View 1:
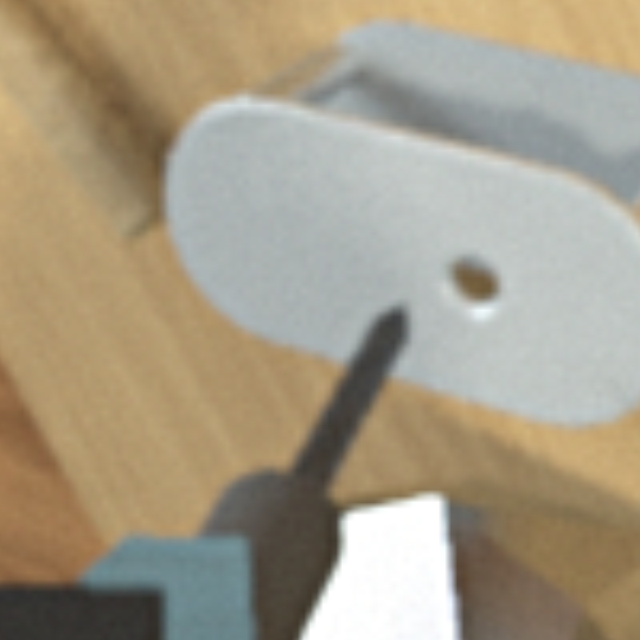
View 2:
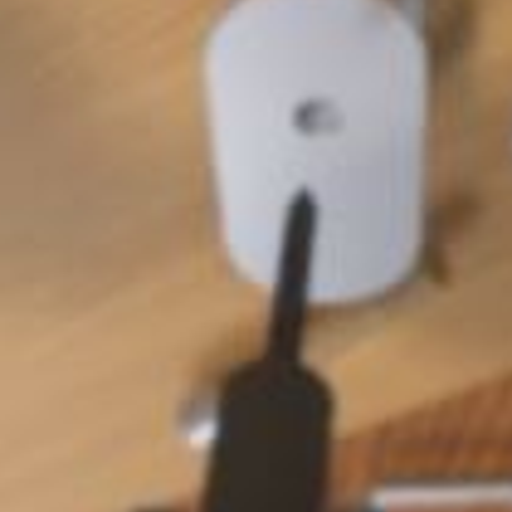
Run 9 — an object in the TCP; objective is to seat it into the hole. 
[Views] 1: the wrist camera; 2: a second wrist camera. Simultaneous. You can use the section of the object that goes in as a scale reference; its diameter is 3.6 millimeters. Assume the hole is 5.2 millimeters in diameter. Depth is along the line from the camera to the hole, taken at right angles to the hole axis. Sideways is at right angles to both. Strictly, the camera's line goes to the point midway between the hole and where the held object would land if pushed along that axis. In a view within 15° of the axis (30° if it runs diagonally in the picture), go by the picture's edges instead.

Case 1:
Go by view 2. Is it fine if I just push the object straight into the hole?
Not yet. Swing the object's rear end 2° right and 16° away from the camera, pivoting on its tip. Move the object 1.1 mm right and 2.0 mm toward the camera. Then guide it straight in.
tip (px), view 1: (404, 304)
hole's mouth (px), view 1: (470, 283)
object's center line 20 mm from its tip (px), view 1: (346, 411)
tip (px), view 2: (305, 186)
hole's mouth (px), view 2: (319, 118)
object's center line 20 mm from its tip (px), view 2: (292, 285)
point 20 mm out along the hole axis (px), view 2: (312, 247)
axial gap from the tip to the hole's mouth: 9.1 mm
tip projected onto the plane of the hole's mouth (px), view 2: (308, 130)
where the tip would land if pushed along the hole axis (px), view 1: (452, 266)

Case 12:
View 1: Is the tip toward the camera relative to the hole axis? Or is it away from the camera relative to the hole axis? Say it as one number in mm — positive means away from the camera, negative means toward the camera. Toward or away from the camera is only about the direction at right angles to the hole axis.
+0.4

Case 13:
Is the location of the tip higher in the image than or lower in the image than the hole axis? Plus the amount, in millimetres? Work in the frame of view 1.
2.3 mm higher

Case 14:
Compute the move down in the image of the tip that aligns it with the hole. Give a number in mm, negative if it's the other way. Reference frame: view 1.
+2.3
